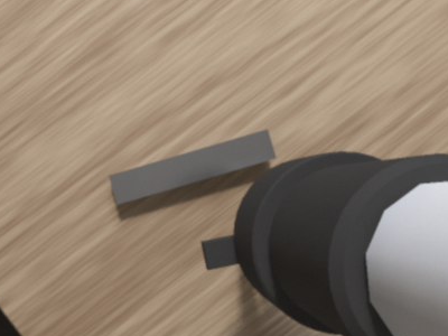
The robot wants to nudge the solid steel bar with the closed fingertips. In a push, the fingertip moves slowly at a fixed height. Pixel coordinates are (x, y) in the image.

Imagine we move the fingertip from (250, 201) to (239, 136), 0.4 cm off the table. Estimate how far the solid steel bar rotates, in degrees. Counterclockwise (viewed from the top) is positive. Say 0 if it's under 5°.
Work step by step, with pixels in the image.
In the image, it goes mostly up.
The center of mass is at (190, 167).
The push's line passes right of the center of mass.
Pushing up, right of the center of mass, turns it counterclockwise.
Answer: 23
